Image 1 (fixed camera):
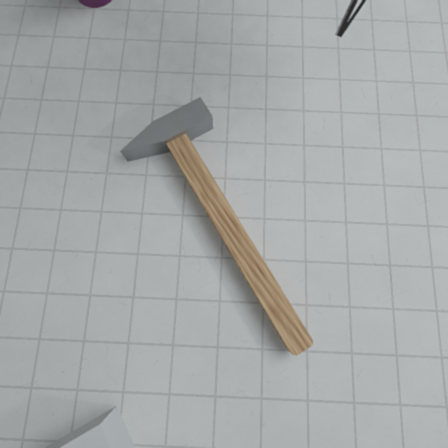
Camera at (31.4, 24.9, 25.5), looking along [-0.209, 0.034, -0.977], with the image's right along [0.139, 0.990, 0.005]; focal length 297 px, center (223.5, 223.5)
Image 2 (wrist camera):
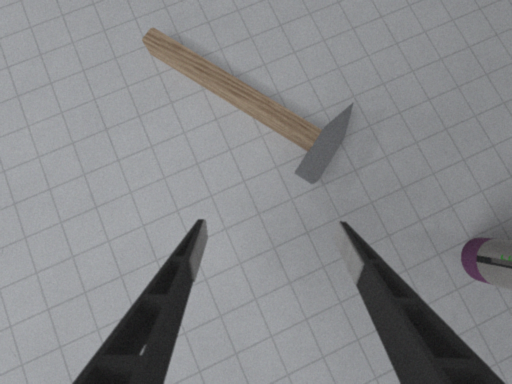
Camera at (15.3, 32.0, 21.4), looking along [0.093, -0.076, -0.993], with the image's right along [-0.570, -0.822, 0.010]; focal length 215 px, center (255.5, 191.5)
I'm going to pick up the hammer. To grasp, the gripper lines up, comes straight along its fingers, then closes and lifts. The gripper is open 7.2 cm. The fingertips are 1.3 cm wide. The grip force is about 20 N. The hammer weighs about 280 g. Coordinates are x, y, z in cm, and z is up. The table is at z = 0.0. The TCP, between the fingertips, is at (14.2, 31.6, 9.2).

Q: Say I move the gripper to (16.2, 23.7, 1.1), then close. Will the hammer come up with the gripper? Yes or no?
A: Yes

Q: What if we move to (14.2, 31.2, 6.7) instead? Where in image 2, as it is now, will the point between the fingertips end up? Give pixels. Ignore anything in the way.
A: (273, 224)

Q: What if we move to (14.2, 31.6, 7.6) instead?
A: (269, 228)

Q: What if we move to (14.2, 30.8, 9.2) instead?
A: (282, 221)

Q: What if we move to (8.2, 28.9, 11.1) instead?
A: (398, 306)

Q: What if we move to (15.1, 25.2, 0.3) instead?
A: (311, 179)

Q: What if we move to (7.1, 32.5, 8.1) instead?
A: (327, 339)

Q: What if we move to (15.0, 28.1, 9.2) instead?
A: (313, 183)
